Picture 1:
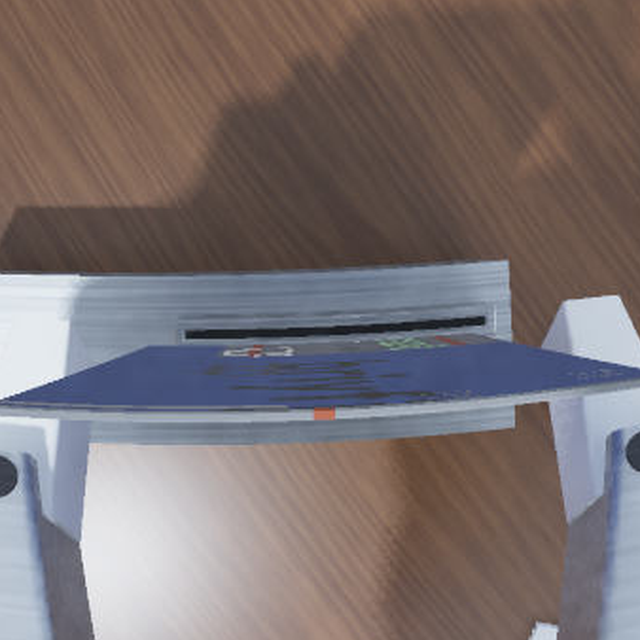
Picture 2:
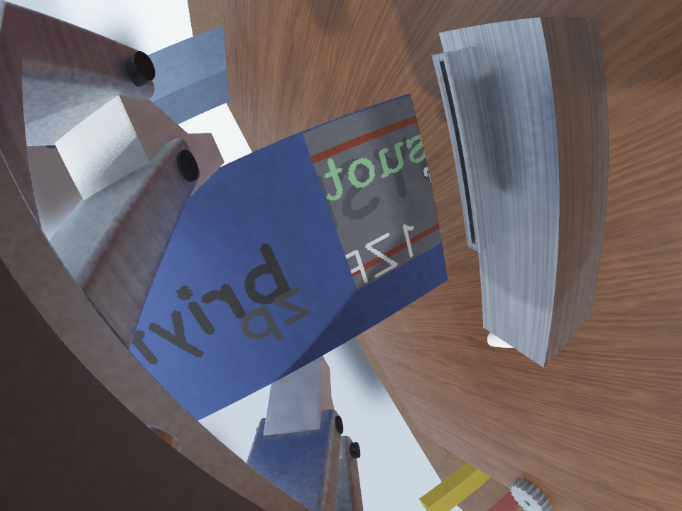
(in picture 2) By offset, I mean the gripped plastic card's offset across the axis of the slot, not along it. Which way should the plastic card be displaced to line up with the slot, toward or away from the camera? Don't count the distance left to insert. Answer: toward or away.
toward

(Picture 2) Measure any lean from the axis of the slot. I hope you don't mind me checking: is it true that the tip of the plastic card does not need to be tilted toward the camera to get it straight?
Yes

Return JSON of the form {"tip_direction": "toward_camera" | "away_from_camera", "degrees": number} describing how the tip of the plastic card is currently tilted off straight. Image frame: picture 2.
{"tip_direction": "toward_camera", "degrees": 2.0}

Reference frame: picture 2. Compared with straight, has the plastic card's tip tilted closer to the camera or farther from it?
Closer to the camera.

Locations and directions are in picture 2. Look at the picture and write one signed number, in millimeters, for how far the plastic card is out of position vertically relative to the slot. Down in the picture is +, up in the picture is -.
+4.9 mm

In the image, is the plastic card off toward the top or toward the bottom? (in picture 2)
Bottom
